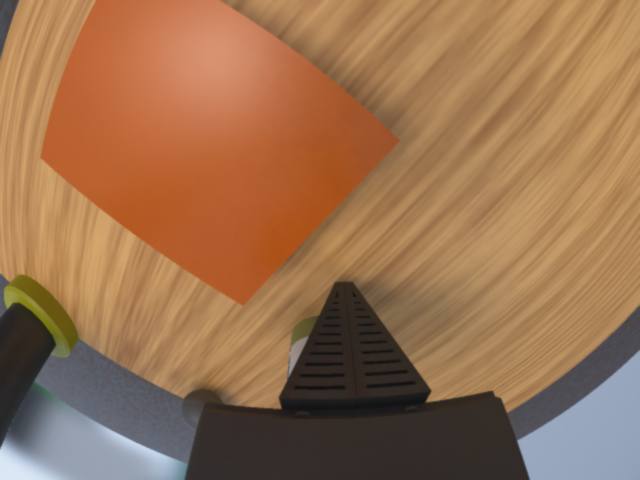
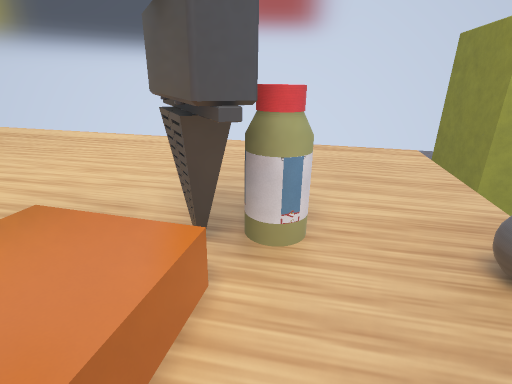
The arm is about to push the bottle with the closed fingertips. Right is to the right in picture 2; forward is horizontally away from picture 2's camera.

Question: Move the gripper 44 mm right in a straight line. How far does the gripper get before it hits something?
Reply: About 19 mm
